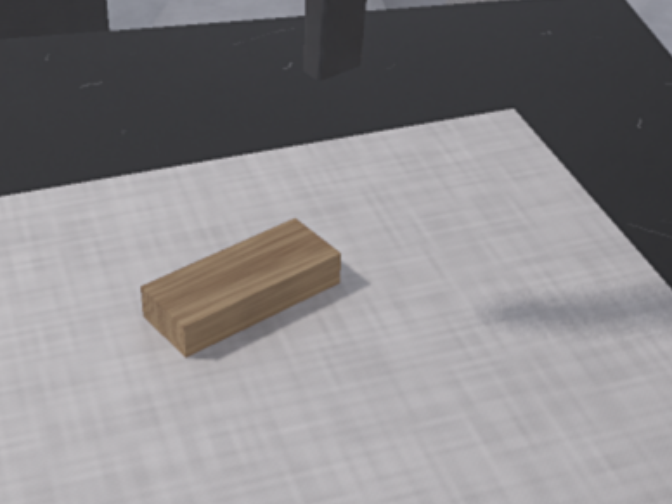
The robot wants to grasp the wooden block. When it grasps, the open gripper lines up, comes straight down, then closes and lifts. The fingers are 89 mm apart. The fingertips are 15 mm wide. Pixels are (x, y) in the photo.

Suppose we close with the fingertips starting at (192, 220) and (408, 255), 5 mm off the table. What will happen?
It slips out as the fingers close.
